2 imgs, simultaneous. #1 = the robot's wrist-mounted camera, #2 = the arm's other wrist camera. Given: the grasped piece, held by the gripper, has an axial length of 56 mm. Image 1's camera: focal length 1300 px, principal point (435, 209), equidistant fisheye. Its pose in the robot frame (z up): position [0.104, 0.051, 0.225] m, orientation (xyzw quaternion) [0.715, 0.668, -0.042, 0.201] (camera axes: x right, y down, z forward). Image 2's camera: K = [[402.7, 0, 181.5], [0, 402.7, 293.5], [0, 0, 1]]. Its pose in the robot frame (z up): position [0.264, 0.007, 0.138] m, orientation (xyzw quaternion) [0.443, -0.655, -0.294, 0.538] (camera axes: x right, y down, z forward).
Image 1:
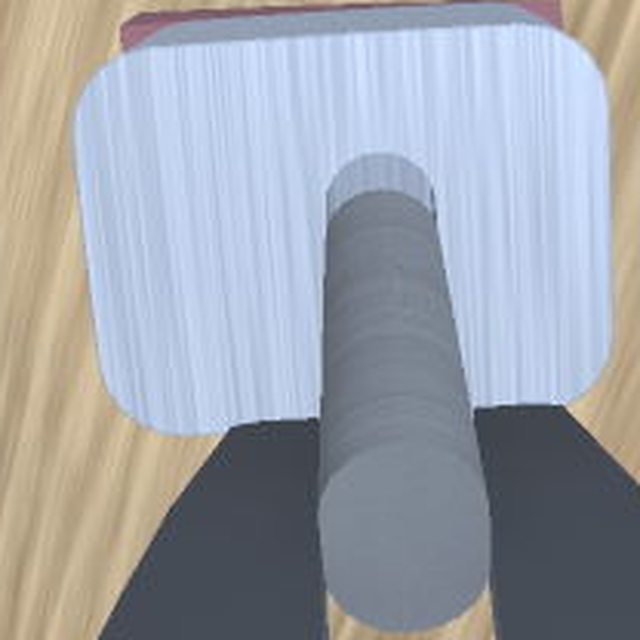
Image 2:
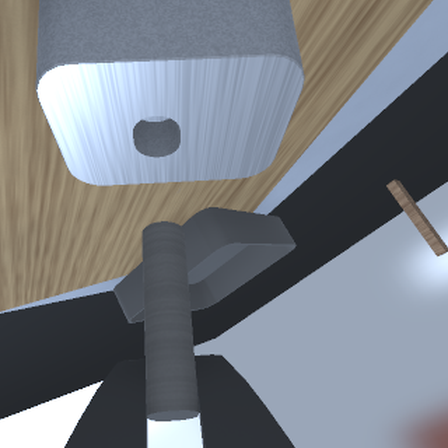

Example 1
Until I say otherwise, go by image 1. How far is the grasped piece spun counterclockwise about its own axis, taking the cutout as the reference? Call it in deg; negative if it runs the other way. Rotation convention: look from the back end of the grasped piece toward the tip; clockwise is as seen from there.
0
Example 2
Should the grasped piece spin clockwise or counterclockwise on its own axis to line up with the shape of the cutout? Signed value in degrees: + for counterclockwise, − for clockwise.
0
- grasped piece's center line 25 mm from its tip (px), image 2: (167, 308)
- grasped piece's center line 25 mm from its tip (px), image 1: (391, 362)
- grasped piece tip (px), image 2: (163, 238)
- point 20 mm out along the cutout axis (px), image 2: (160, 189)
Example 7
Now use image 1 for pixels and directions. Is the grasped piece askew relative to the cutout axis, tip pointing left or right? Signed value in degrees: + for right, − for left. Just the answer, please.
-1
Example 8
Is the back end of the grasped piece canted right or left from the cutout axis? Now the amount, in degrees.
1° right
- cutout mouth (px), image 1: (381, 224)
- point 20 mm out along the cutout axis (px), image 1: (383, 260)
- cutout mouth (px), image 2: (157, 138)
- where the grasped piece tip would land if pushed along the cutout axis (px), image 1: (380, 198)
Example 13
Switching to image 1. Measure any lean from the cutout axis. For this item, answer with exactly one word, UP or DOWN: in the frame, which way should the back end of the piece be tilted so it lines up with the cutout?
UP
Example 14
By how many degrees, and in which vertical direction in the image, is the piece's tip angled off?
8° up
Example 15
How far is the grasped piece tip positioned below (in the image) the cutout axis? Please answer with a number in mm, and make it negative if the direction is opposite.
-3.8
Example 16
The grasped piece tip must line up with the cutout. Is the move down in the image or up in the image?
down
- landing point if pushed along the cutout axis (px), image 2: (157, 145)
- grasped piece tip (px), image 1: (383, 264)
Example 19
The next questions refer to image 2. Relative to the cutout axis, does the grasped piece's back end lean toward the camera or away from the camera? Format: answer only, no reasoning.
toward
